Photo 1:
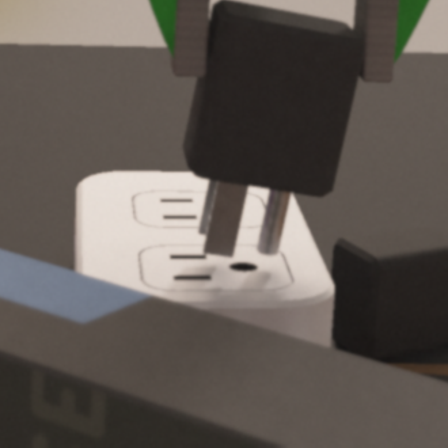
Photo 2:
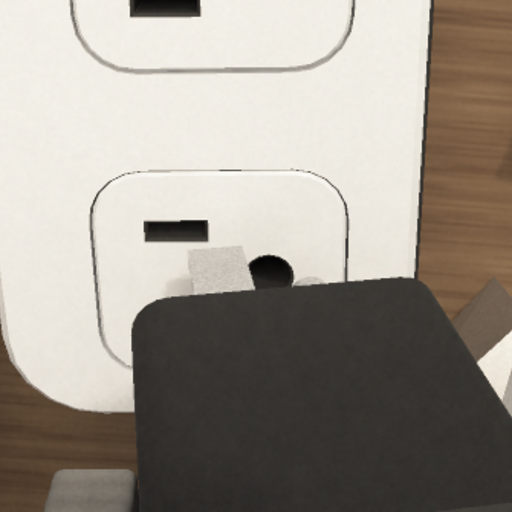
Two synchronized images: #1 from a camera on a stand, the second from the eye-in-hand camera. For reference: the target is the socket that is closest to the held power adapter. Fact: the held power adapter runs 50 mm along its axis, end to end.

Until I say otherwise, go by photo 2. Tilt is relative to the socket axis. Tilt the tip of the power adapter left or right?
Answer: Right
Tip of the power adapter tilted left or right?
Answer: Left
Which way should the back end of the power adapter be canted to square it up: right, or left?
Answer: It should be canted left.
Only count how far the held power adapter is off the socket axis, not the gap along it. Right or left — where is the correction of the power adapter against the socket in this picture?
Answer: Left
